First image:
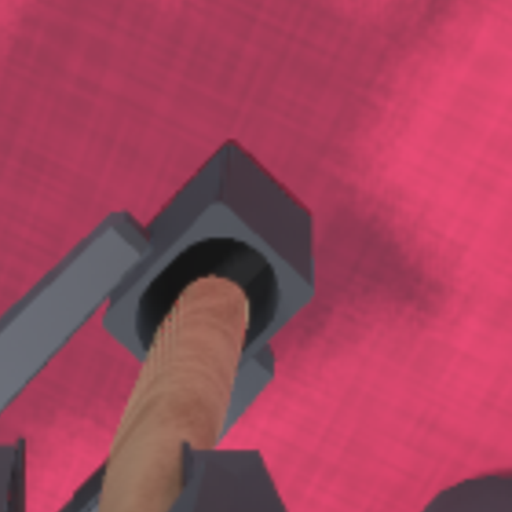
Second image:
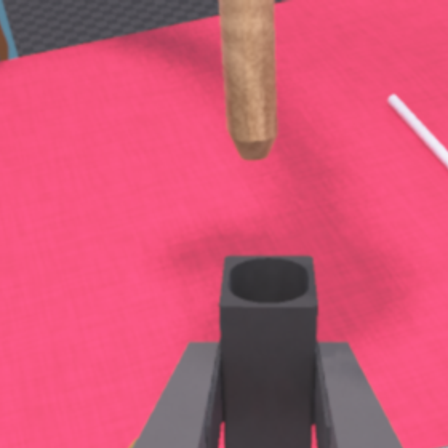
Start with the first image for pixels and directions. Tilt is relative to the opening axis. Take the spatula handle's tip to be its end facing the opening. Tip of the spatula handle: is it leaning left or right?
Right.

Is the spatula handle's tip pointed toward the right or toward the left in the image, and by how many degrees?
Toward the right, 2°

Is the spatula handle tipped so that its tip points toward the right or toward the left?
Its tip points toward the right.

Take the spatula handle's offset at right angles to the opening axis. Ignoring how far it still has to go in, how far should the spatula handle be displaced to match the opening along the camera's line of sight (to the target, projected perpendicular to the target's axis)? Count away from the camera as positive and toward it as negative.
+5.1 mm

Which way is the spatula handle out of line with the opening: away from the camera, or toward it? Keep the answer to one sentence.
It is out of line toward the camera.

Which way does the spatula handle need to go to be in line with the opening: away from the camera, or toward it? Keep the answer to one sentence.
It needs to go away from the camera.

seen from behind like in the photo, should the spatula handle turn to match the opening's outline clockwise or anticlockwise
clockwise

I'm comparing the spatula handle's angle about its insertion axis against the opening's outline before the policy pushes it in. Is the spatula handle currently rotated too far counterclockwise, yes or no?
Yes.
